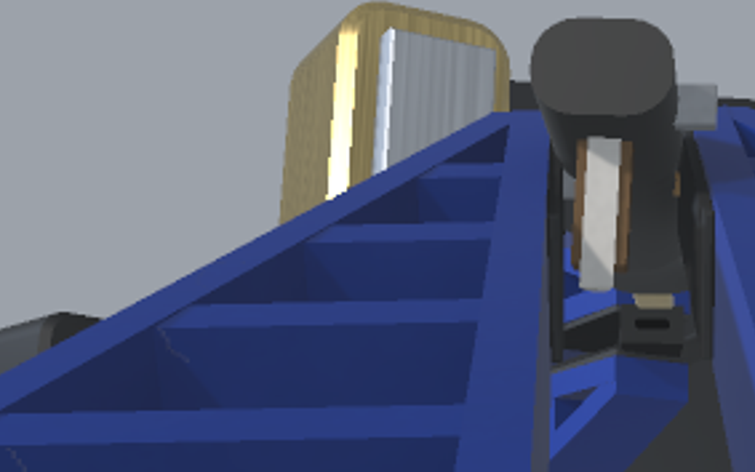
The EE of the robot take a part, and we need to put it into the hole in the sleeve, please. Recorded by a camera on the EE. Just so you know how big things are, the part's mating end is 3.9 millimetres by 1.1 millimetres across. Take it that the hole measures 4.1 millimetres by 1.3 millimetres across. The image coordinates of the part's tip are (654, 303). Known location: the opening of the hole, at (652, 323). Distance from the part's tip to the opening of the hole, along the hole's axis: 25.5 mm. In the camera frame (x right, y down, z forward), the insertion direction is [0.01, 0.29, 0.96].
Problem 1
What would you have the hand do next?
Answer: Swing the part's tail end 5° to the right, pivoting on its tip. Roll it 2° anticlockwise, as seen from its tail end. Shift the part 0.0007 m to the right and 0.0033 m toward the top of the picture. Then guide it straight in.

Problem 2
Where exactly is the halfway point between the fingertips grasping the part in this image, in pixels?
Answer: (620, 170)

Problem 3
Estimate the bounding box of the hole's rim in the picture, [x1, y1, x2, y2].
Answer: [634, 318, 669, 329]

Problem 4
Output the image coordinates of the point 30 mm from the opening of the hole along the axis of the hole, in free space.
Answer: (663, 260)

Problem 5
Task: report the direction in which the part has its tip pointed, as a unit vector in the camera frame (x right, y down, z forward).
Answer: [0.10, 0.30, 0.95]

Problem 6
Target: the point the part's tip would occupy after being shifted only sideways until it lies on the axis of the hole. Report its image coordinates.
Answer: (661, 271)

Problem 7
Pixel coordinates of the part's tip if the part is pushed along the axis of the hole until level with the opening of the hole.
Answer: (646, 351)

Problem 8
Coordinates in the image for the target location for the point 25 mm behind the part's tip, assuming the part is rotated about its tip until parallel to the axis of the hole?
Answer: (666, 238)
